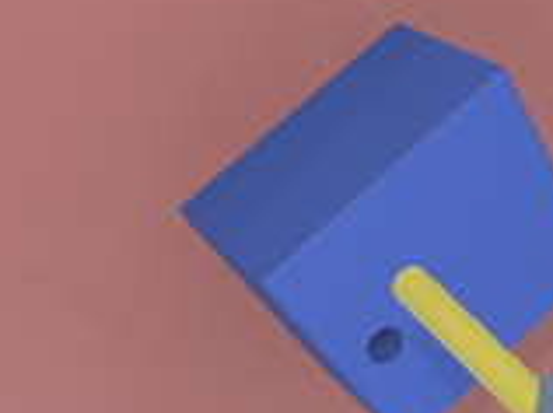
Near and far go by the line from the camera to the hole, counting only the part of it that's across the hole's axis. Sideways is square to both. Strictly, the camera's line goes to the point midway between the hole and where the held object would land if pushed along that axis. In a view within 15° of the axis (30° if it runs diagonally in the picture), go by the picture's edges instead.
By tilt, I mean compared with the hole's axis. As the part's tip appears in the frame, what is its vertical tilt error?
Tip tilted up

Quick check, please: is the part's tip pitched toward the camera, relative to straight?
Yes

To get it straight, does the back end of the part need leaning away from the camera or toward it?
Toward the camera

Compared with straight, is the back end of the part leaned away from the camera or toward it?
Away from the camera

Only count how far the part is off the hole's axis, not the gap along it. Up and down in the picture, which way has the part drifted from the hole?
Up

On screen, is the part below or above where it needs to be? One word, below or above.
above

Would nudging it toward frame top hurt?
Yes

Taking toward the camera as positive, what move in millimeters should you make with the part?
-24.5 mm
